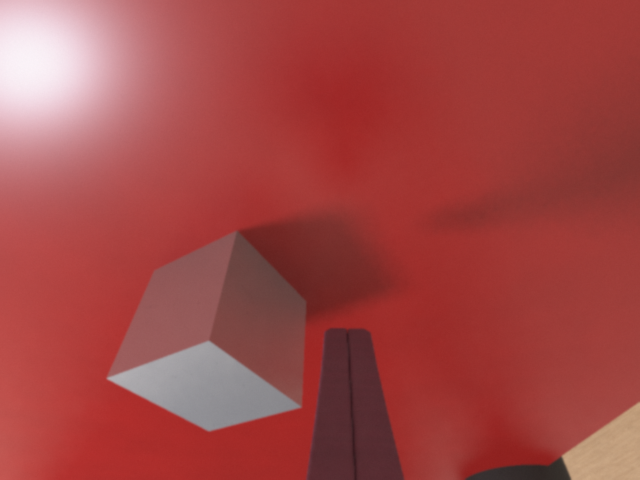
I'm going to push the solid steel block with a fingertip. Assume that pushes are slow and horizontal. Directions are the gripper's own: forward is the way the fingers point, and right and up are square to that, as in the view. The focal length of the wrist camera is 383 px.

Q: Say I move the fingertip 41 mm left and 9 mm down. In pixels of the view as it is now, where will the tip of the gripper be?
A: (213, 344)

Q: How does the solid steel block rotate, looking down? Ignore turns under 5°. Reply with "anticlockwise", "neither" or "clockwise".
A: anticlockwise

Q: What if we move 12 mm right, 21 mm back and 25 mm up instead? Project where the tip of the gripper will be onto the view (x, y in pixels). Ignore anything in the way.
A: (417, 348)

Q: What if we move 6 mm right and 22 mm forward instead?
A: (361, 276)

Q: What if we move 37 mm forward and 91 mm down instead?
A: (331, 371)
